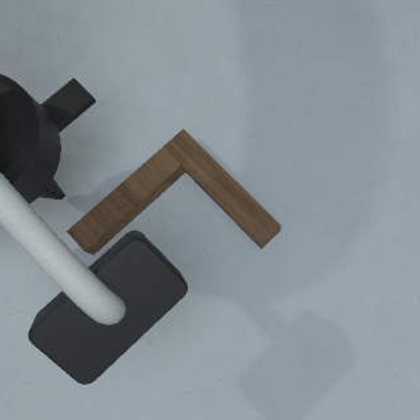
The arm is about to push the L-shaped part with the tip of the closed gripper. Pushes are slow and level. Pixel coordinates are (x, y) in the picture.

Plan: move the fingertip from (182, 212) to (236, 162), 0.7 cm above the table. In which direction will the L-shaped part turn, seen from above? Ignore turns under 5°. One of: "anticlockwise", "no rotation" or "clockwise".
anticlockwise
